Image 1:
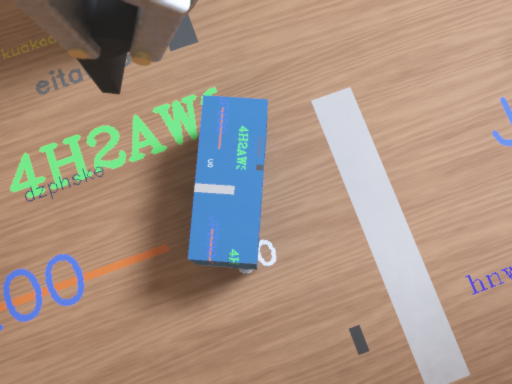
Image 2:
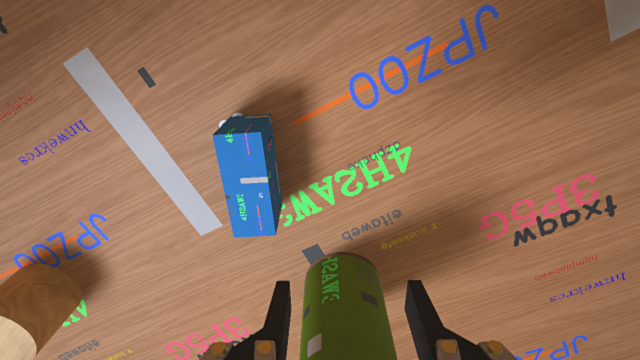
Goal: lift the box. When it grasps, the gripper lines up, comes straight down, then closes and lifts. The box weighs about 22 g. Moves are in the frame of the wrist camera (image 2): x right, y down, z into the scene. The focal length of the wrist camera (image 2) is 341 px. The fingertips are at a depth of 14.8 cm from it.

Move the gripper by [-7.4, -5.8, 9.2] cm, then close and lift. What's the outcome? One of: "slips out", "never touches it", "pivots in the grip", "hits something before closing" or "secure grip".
hits something before closing

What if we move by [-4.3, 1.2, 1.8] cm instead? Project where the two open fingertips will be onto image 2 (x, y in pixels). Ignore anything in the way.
[205, 306] and [307, 306]

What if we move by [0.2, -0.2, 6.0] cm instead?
[302, 259] and [384, 258]

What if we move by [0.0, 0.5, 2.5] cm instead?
[294, 288] and [393, 288]
